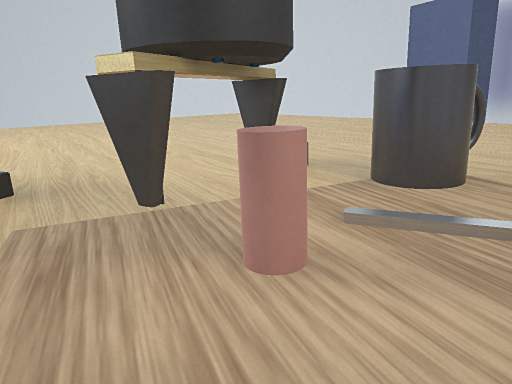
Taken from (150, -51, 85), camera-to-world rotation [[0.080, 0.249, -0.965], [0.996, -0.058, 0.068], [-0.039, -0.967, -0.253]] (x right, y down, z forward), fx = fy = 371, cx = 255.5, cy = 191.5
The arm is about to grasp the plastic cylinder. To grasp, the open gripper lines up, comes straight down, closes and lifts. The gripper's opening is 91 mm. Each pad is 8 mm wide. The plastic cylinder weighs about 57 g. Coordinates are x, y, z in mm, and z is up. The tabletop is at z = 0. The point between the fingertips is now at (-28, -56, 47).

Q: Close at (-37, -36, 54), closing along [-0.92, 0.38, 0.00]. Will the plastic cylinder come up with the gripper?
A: Yes.

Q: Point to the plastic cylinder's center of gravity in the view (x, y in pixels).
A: (273, 197)
